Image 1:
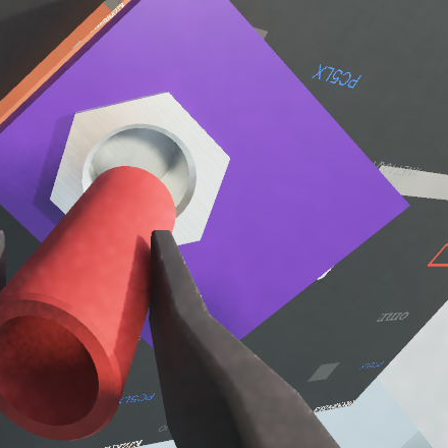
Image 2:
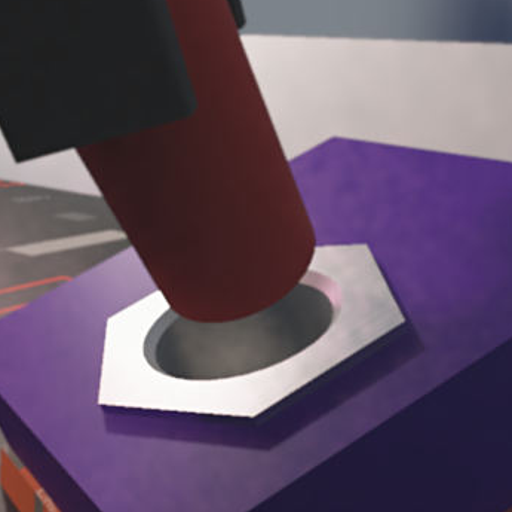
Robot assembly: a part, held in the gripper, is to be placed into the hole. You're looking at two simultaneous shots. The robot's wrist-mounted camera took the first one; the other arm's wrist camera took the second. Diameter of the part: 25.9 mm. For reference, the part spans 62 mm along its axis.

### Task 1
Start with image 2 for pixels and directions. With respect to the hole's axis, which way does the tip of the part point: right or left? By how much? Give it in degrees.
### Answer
Right, 7 degrees

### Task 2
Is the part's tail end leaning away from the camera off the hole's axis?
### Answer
No

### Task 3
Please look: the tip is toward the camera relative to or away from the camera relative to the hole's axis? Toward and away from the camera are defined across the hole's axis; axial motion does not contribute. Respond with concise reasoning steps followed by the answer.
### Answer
Image 2: tip at (235, 260), hole at (238, 320)
Image 1: tip at (129, 209), hole at (139, 178)
Let g be the gap along the axis, d the offset away from image 2's camera, and s the offset to the right in image 2
s ≈ 2.4 mm
In image 2 it looks 9.3 mm out along the axis: 0.88 g + 0.48 d = 9.3
In image 1 it looks -4.8 mm across the axis (right is positive): 1.0 d + 0.05 s = -4.8
Solving: g = 13.3 mm, d = -4.9 mm
Final answer: Toward
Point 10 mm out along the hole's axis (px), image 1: (142, 192)
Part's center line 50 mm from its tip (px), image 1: (68, 321)
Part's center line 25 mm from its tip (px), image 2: (176, 138)
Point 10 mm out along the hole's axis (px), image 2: (222, 270)
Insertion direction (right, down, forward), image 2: [0.34, 0.81, 0.47]
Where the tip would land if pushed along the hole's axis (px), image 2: (256, 329)
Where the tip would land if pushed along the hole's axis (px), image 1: (126, 190)

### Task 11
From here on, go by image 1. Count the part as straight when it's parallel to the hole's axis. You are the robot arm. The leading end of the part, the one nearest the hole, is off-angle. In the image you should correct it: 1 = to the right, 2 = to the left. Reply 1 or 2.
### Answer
2

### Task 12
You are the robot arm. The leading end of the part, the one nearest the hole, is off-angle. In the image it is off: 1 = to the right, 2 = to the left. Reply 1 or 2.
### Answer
1
